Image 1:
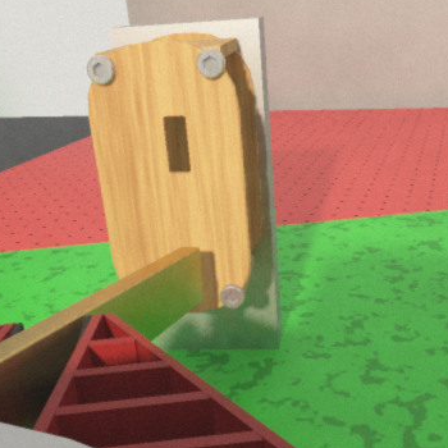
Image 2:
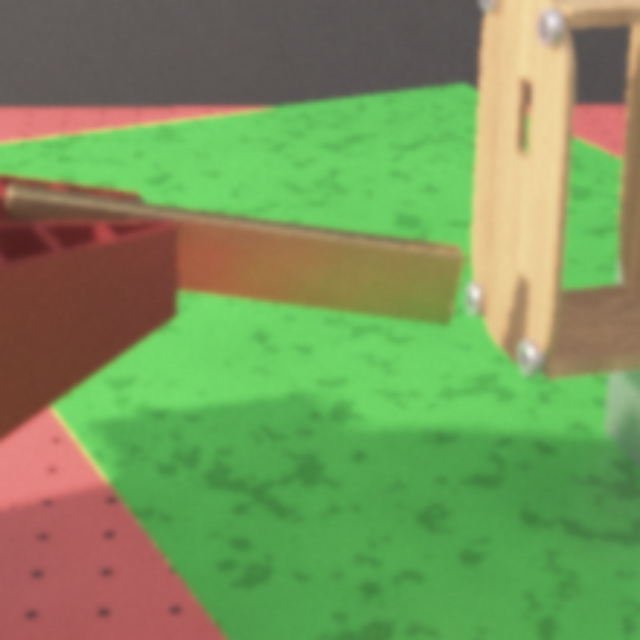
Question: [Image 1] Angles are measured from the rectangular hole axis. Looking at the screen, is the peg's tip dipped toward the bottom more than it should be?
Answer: Yes
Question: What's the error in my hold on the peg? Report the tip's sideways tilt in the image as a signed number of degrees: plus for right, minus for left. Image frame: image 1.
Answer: 10°
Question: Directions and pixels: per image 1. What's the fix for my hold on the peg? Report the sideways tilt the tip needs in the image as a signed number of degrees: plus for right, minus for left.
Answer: -10°
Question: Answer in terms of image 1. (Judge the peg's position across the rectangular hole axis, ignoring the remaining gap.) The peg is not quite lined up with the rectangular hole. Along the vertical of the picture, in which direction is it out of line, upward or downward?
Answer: Downward
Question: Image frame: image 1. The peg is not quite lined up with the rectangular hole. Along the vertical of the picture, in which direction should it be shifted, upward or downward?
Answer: Upward
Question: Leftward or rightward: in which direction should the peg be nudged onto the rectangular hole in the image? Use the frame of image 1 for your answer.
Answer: Leftward
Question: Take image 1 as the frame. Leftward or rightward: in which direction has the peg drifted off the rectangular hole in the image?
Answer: Rightward
